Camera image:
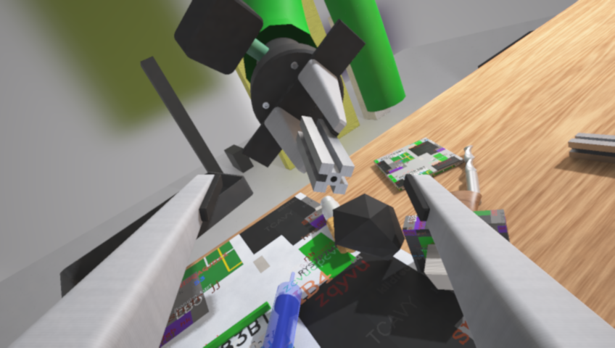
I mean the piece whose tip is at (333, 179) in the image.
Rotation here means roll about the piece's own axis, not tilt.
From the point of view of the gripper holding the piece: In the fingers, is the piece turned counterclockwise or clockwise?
Clockwise

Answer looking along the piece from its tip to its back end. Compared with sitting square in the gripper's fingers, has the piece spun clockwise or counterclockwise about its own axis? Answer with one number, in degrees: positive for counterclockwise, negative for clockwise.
25

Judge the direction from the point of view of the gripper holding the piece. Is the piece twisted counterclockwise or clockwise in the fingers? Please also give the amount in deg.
Clockwise, 25 degrees
